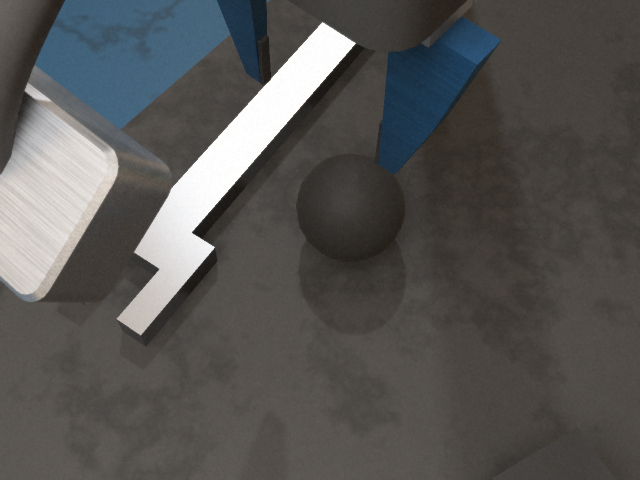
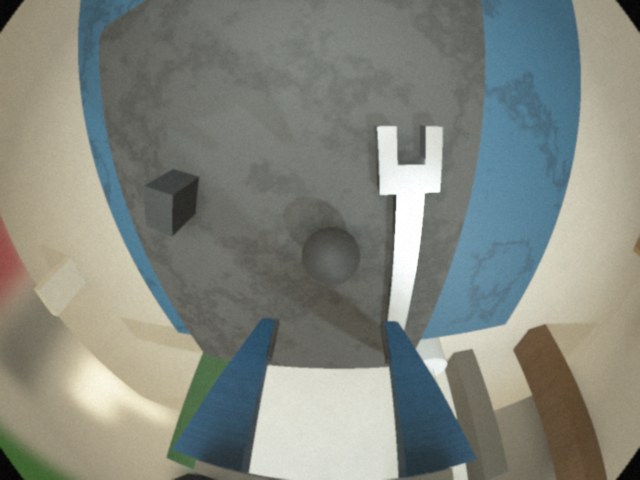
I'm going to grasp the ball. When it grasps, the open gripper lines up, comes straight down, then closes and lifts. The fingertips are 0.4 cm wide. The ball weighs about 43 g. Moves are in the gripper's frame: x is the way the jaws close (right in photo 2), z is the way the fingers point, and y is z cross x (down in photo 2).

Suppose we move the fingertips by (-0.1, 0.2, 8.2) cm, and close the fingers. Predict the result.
A finger catches its edge, and pushes it aside.

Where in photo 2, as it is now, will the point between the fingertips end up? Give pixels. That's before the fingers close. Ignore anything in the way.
(330, 240)

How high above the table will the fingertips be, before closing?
3.3 cm
